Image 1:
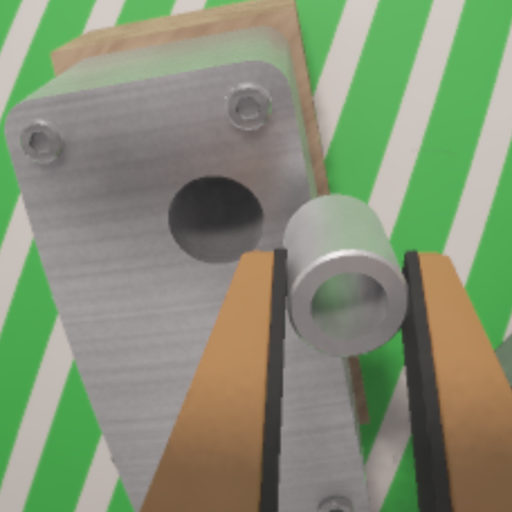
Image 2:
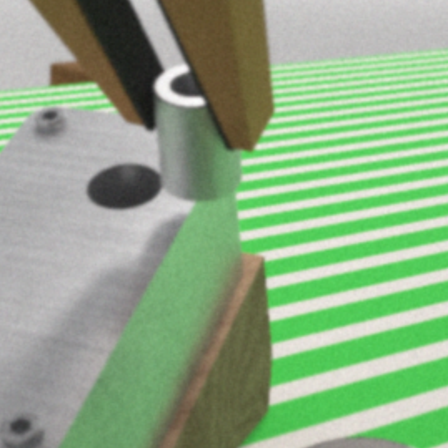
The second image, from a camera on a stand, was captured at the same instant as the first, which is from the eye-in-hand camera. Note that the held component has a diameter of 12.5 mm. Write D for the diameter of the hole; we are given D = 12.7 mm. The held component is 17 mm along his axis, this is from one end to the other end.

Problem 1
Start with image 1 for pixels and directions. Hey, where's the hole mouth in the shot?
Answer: [216, 221]
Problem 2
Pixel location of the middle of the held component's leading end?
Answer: [334, 242]
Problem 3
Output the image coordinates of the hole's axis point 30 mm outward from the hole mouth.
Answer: [186, 344]
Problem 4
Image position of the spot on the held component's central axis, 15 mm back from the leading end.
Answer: [347, 296]
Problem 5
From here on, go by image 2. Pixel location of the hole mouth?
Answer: [124, 186]
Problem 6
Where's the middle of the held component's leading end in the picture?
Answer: [201, 177]
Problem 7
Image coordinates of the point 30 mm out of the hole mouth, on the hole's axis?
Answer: [99, 31]
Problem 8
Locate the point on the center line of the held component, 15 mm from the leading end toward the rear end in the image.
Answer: [196, 96]
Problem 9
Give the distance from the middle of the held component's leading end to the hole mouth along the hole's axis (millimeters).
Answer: 6.2 mm
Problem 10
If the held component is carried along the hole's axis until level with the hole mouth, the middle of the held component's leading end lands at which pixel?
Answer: [204, 209]
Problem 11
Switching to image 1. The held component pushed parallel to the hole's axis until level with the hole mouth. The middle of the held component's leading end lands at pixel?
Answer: [331, 222]
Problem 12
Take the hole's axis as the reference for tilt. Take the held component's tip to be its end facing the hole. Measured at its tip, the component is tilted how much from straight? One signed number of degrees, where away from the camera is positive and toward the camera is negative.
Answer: +2°
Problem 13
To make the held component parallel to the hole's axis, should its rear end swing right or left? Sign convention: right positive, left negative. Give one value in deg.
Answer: -2
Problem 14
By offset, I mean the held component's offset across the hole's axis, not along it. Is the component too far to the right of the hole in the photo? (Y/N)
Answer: Y
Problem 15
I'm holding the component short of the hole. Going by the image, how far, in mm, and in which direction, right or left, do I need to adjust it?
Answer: 15.1 mm, left
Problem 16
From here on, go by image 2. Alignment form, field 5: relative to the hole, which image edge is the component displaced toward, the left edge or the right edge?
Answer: Right edge
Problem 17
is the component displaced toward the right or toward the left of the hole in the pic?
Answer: toward the right
